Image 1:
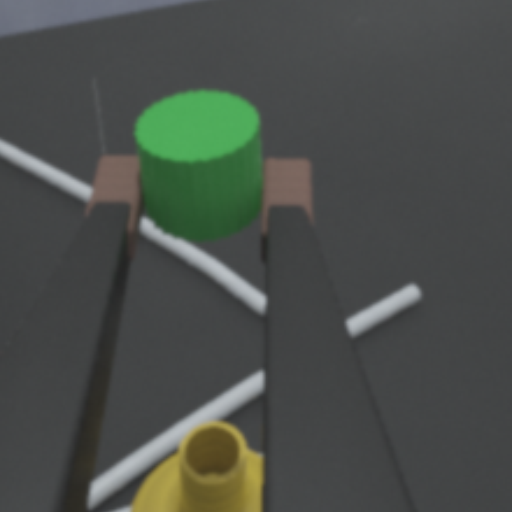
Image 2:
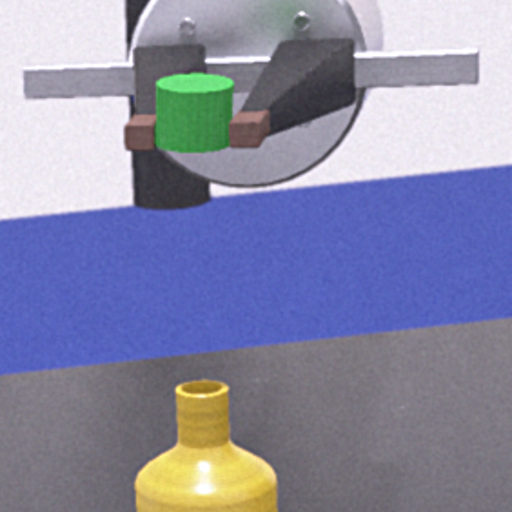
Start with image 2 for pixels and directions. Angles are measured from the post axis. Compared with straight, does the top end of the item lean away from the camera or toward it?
toward
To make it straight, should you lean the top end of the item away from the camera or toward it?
away
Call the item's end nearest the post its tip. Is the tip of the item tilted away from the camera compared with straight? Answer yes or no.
yes
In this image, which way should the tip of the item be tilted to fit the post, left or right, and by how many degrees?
Right, 3 degrees
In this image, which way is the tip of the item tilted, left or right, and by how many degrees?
Left, 3 degrees
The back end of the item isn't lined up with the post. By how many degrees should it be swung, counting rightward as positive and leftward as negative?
-3°
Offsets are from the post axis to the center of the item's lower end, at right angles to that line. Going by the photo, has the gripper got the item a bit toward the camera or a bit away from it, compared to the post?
A bit toward the camera, 0.8 mm.
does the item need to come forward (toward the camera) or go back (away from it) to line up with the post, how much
back, 0.8 mm
